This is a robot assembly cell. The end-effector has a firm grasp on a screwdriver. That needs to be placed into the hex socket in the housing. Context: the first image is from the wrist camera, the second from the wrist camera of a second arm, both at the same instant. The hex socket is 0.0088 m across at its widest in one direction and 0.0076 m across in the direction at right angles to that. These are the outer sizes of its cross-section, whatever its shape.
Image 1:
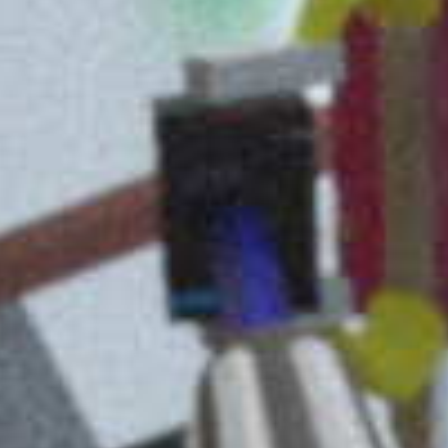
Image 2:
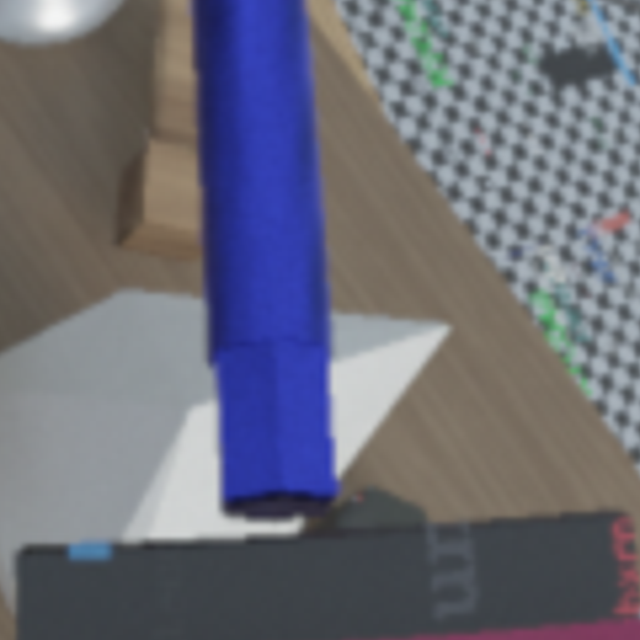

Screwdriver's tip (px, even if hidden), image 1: [235, 230]
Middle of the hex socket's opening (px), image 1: [212, 220]
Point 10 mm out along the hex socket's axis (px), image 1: [217, 235]
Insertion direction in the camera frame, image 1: [-0.02, -0.17, 0.98]
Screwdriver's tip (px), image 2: [278, 511]
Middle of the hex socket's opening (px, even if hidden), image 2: [292, 574]
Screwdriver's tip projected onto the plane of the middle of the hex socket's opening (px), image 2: [282, 567]
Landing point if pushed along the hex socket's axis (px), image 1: [233, 225]
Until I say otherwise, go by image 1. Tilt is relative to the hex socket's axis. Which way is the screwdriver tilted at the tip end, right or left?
Right
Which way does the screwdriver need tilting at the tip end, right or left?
Left
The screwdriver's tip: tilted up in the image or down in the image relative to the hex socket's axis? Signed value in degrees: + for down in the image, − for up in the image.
1
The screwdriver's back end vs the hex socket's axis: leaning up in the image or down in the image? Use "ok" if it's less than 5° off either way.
ok
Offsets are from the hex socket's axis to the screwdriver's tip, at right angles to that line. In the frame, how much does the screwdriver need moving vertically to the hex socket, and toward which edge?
1 mm, toward the top edge
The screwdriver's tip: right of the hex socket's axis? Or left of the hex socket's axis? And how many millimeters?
3 mm right
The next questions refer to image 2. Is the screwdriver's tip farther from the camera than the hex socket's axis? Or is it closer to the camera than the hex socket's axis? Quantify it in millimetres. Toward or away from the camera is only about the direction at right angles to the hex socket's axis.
3 mm closer
